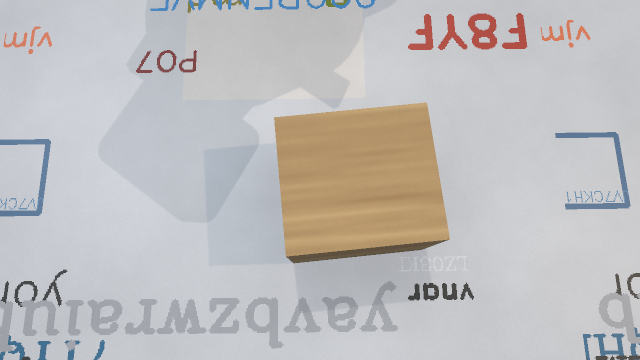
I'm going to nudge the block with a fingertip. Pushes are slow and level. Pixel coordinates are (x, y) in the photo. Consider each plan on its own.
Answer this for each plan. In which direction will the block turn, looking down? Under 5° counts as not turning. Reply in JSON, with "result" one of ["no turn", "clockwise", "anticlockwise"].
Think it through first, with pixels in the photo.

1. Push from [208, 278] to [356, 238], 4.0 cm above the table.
Center of mass: [354, 189]
Looking along the push, its line passes 2.0 cm right of the center of mass.
Pushing on the right turns it counterclockwise.
Answer: {"result": "anticlockwise"}

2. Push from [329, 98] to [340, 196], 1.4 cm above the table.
Center of mass: [354, 189]
Looking along the push, its line passes 0.5 cm right of the center of mass.
Pushing on the right turns it counterclockwise.
Answer: {"result": "anticlockwise"}

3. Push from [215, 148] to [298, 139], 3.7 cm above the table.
Center of mass: [354, 189]
Looking along the push, its line passes 1.8 cm left of the center of mass.
Pushing on the left turns it clockwise.
Answer: {"result": "clockwise"}

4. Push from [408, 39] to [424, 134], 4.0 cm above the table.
Center of mass: [354, 189]
Looking along the push, its line passes 2.6 cm left of the center of mass.
Pushing on the left turns it clockwise.
Answer: {"result": "clockwise"}

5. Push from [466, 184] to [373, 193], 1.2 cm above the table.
Center of mass: [354, 189]
The line of the push goes through the center of mass.
That leaves almost no lever to turn it.
Answer: {"result": "no turn"}
